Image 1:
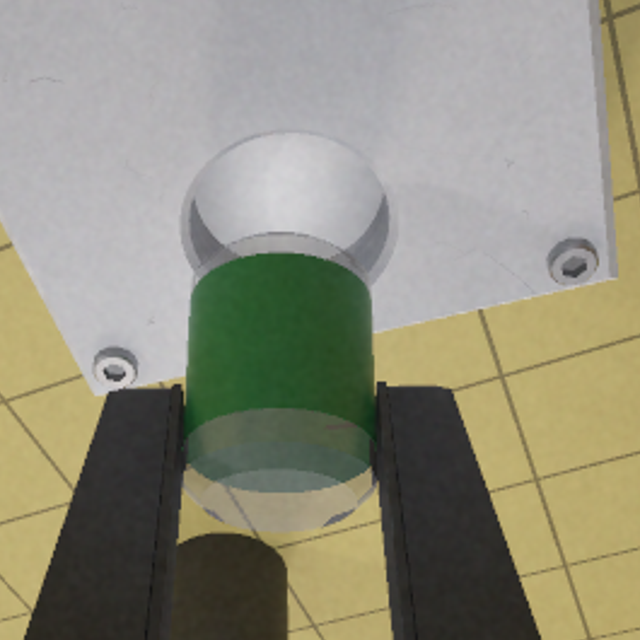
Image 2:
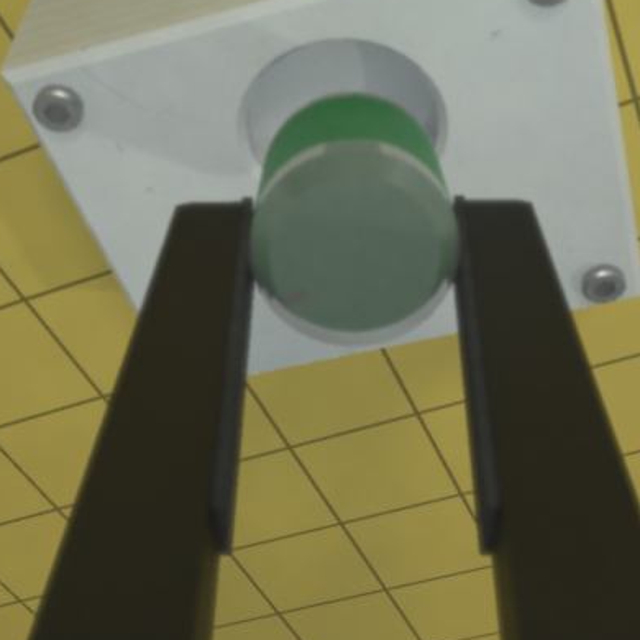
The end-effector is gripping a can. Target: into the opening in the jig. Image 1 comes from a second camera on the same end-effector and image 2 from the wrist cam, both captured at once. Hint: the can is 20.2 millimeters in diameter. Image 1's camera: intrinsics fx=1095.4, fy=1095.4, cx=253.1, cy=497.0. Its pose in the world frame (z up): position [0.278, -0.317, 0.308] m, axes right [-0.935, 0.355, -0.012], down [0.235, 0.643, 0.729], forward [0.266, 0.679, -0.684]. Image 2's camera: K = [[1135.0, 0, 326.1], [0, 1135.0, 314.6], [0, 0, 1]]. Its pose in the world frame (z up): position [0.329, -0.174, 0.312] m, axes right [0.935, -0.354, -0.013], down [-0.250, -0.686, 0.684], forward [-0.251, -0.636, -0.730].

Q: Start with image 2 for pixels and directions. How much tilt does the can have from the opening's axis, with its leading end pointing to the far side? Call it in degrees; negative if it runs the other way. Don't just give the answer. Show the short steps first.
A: If it were straight, the can would be seen about 36° from end-on
It's seen about 17° from end-on
Its back end leans 36 - 17 = 19° to the near side, so its leading end points to the far side
Final answer: +19

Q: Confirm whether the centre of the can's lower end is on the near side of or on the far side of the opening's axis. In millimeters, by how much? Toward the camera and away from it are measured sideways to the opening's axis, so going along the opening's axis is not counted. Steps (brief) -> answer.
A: Image 2: leading end at (350, 173), opening at (342, 132)
Image 1: leading end at (280, 276), opening at (289, 230)
Let g be the gap along the axis, d the offset away from image 2's camera, and s the offset to the right in image 2
s ≈ 1.0 mm
In image 2 it looks 4.7 mm out along the axis: 0.56 g + 0.83 d - 0.01 s = 4.7
In image 1 it looks 5.0 mm out along the axis: 0.55 g - 0.84 d - 0.02 s = 5.0
Solving: g = 8.8 mm, d = -0.2 mm
Final answer: near side, 0.2 mm

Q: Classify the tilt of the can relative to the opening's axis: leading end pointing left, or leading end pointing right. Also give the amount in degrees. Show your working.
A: Leading end at (350, 173)
20 mm back along its center line: (353, 230)
If it were straight, that would be at (351, 287)
The difference has a component of 2.1 px right
At about 9.79 px/mm, that's 2.1 / 9.79 = 0.2 mm
Its back end leans asin(0.2 / 20) = 1° that way, so its leading end points left
Final answer: left, 1°
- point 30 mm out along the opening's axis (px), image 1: (292, 400)
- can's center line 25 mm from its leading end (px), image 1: (279, 476)
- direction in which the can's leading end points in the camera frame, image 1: [0.02, -0.92, 0.40]
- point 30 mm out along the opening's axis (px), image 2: (341, 297)
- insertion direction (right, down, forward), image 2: [0.01, -0.68, 0.73]
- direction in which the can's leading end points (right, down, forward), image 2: [0.01, -0.40, 0.92]
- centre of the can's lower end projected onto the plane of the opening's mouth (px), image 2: (350, 131)
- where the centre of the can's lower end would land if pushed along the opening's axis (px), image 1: (280, 232)
